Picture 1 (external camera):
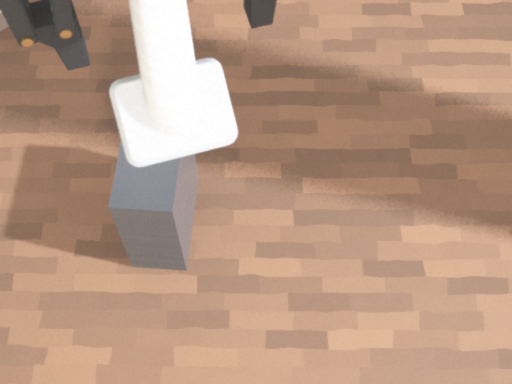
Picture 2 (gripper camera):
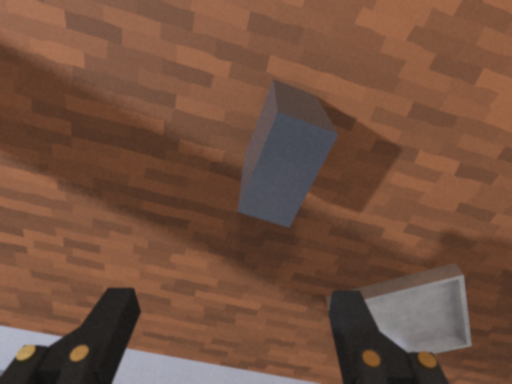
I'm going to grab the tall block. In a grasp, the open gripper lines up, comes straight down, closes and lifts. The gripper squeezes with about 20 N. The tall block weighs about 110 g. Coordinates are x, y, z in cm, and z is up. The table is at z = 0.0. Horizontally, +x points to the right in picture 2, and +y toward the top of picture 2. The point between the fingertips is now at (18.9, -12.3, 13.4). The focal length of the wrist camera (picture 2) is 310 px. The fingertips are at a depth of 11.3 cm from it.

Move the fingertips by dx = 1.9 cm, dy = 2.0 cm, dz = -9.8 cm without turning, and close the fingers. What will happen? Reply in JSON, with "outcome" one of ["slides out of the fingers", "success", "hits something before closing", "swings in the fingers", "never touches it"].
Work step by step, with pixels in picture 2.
Open fingertips: (219, 146) and (336, 147)
Their height above the table: 3.6 cm
Way in: clear.
The fingers overlap it by 3.7 cm from their tips.
Width at the pads: 3.7 cm
Once gripped, the pads press on it about 5° from head-on.
Weight: about 110 g
Center of mass: (280, 147), 0.1 cm horizontally from the middle of where it's gripped
The pads can hold that.
Answer: {"outcome": "success"}

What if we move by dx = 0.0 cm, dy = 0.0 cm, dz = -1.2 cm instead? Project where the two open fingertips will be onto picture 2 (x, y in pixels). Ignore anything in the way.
(148, 275) and (324, 278)

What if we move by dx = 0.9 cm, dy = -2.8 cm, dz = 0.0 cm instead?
(172, 347) and (342, 350)

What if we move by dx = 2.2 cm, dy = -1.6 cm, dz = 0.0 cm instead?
(202, 329) and (382, 332)

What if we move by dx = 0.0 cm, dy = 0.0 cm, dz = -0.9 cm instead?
(146, 280) and (325, 283)

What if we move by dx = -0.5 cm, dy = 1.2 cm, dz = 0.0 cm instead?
(117, 277) and (319, 280)

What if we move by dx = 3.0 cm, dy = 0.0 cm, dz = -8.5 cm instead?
(237, 186) and (354, 186)

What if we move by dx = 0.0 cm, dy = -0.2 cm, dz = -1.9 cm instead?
(154, 267) and (321, 269)
